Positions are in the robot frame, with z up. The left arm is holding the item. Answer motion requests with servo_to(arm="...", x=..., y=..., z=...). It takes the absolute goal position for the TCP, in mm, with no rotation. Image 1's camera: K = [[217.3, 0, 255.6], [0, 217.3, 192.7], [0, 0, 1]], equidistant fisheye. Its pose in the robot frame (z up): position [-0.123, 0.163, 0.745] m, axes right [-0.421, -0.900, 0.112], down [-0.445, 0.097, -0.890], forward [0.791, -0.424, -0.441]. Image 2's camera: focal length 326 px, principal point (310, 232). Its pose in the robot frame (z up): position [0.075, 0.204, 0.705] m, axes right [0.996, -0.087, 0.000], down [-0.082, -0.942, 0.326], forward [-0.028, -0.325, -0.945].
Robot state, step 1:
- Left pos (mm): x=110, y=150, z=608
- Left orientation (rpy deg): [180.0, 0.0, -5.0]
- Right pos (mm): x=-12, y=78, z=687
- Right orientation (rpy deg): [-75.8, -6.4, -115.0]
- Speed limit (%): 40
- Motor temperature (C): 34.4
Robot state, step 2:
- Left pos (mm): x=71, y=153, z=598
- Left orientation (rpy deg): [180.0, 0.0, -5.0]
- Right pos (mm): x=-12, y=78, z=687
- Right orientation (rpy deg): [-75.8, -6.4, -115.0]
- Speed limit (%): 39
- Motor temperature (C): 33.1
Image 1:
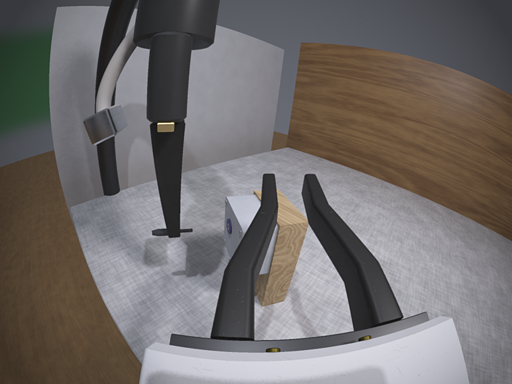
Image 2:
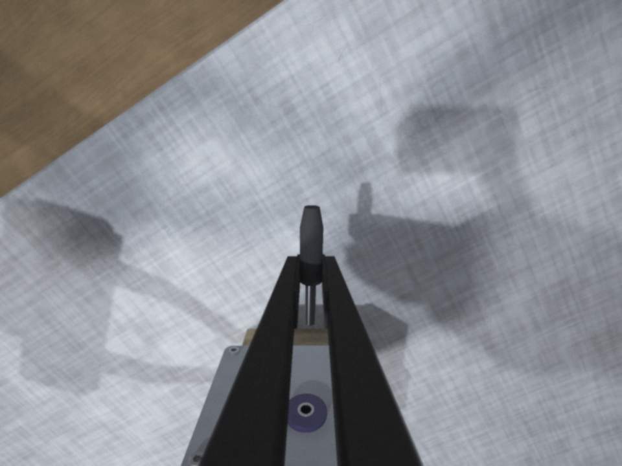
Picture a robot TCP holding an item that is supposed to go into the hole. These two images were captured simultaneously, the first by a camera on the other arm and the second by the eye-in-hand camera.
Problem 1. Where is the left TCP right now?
x=71, y=153, z=598
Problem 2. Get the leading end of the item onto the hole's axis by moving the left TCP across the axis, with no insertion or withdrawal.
servo_to(arm="left", x=69, y=153, z=600)
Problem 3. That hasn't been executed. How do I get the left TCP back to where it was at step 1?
servo_to(arm="left", x=110, y=150, z=608)
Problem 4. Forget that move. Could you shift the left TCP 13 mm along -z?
servo_to(arm="left", x=71, y=153, z=585)
